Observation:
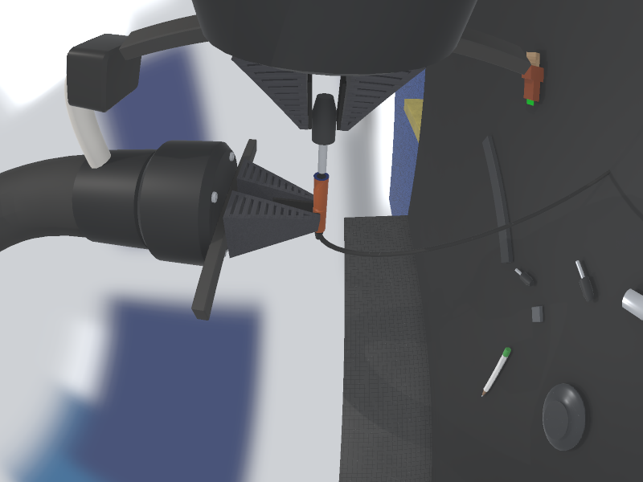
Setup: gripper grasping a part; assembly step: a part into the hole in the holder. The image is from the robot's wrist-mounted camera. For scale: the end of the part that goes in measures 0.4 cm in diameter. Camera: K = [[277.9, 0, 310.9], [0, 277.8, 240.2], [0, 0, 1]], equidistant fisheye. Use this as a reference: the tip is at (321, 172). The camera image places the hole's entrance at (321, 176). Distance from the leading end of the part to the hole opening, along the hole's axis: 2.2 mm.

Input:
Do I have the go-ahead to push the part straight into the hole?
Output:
Yes. It's lined up and straight, so push it straight in.
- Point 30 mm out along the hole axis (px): (323, 119)
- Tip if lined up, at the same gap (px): (321, 172)
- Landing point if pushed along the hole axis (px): (321, 175)
